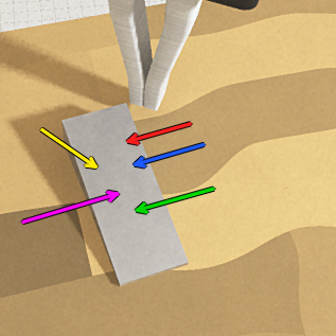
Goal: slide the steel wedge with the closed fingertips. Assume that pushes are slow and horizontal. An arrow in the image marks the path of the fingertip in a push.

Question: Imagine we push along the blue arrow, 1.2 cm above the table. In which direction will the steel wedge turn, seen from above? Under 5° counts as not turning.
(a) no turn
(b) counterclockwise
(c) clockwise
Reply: a
